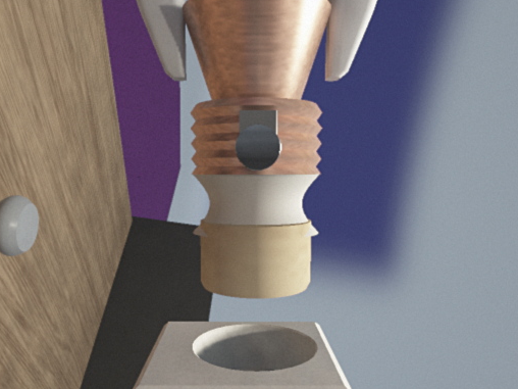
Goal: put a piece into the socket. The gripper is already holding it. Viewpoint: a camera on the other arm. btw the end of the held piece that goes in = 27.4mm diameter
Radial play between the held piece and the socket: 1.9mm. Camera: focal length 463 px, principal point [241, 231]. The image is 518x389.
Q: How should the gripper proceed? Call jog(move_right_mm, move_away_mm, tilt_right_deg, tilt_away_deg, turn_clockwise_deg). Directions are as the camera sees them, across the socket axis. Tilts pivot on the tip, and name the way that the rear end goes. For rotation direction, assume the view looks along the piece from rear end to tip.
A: jog(0.0, 0.0, 0, 0, 0)
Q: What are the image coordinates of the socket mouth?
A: [254, 344]
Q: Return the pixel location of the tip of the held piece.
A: [255, 284]
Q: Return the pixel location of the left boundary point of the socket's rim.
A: [194, 343]
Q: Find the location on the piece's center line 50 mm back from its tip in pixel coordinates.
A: [255, 79]
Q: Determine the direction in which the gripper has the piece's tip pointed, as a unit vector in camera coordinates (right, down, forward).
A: [0.00, 0.99, 0.13]
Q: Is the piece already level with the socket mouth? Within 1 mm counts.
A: No
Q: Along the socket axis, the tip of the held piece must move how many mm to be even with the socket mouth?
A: 15.9 mm
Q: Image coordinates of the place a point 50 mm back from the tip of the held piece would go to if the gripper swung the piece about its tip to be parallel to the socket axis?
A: [255, 79]
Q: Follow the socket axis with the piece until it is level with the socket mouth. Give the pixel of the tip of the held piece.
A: [254, 344]
